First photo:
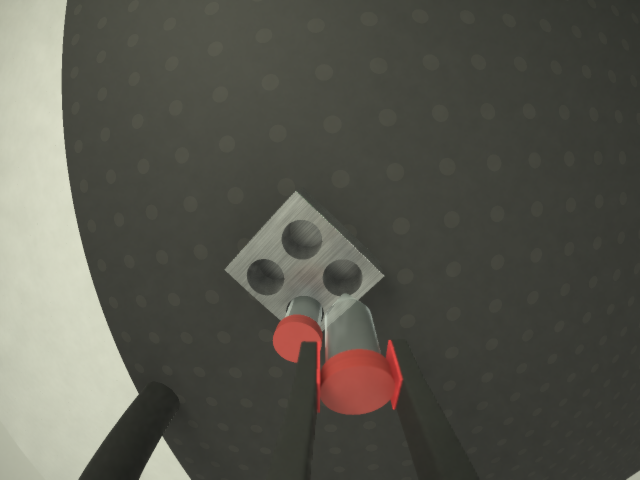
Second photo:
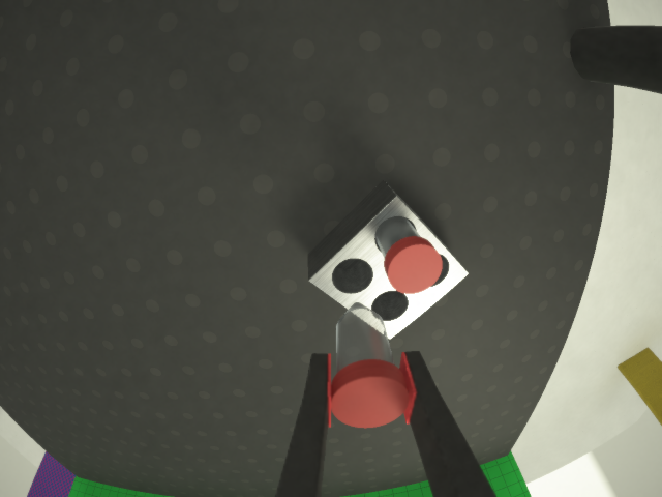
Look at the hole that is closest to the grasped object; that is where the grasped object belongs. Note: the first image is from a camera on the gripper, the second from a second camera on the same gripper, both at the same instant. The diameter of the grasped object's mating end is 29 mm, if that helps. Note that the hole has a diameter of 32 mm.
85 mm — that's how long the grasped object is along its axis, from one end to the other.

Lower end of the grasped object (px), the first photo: [345, 298]
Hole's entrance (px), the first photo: [342, 278]
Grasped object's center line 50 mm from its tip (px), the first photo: [351, 344]
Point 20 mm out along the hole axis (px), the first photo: [342, 287]
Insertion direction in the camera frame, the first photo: [0.08, -0.24, 0.97]
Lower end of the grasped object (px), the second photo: [357, 306]
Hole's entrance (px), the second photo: [352, 276]
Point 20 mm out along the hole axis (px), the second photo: [356, 291]
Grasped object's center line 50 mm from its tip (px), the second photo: [363, 355]
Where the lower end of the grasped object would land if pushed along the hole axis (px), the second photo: [350, 276]
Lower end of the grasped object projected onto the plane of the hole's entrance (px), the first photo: [345, 278]

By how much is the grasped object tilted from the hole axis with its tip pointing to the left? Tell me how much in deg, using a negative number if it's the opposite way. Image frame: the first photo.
4

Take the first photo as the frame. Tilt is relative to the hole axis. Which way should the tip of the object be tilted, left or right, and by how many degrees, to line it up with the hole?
Right, 4 degrees

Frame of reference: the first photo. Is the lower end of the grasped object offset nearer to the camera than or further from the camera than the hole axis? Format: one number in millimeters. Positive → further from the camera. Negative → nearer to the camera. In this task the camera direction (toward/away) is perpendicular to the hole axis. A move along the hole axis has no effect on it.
0

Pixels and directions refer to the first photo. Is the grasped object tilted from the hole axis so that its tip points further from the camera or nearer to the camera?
Nearer

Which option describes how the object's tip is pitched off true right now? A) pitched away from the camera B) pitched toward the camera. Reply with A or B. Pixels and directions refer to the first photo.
B
